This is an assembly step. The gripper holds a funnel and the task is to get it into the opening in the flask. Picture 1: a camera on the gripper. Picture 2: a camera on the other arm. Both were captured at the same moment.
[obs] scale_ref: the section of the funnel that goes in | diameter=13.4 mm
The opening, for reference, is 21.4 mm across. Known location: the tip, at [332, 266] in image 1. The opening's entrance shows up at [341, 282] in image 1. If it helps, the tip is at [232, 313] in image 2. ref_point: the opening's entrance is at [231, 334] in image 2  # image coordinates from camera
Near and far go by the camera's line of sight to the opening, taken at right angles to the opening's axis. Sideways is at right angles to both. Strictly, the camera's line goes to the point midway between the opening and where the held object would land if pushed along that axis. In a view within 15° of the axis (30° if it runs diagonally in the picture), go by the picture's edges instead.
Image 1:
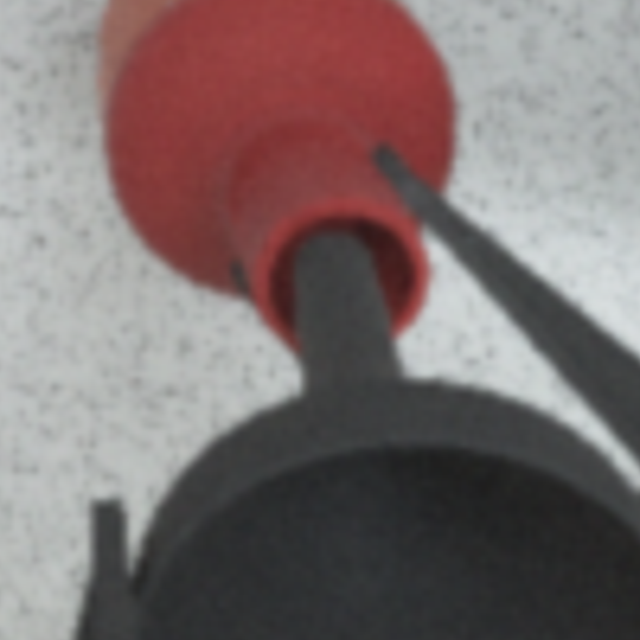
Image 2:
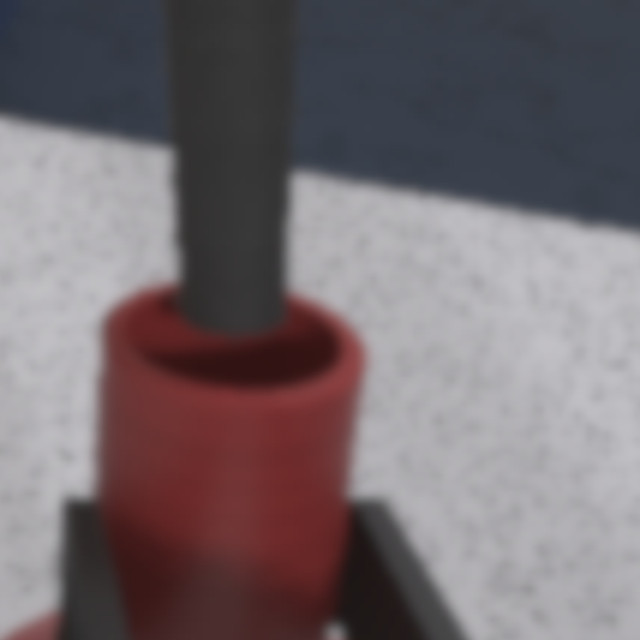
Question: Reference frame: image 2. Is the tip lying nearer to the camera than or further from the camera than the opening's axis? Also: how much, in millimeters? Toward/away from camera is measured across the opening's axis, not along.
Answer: further, 3.2 mm
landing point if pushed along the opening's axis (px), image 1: [332, 264]
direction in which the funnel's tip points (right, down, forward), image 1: [0.10, -0.32, 0.94]
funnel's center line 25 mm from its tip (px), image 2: [230, 72]
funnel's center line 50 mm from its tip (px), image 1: [366, 450]
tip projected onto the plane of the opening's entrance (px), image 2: [232, 319]

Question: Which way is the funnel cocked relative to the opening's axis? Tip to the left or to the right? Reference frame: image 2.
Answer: right
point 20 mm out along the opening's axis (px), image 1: [369, 346]
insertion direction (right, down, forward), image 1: [0.00, -0.32, 0.95]

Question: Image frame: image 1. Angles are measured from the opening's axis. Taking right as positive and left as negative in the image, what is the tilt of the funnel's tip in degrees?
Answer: 5°
